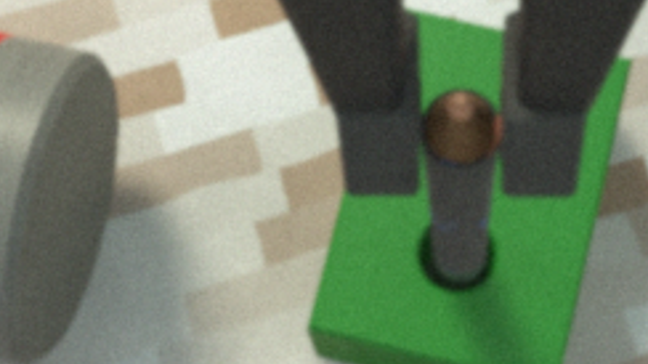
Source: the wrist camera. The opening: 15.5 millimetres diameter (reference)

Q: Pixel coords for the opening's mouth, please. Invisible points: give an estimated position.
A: (456, 254)
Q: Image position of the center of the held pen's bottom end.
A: (459, 256)
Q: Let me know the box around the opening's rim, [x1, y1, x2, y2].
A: [418, 217, 495, 291]
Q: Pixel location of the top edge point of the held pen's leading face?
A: (459, 237)
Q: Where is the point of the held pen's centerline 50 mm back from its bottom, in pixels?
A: (460, 219)
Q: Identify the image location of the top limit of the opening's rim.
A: (456, 217)
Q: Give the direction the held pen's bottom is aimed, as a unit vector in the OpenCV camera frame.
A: [0.06, 0.12, 0.99]
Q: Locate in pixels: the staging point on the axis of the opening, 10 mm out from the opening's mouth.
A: (458, 243)
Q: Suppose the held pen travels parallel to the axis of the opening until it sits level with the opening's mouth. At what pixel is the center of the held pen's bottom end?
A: (459, 259)
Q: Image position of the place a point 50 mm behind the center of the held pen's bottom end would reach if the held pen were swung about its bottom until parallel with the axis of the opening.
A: (468, 191)
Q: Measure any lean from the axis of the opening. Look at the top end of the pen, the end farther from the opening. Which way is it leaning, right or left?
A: Left
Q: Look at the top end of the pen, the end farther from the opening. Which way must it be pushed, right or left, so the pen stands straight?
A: Right
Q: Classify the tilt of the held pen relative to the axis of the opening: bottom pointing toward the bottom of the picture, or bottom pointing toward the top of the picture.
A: Up
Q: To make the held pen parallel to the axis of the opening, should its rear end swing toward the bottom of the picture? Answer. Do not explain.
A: No
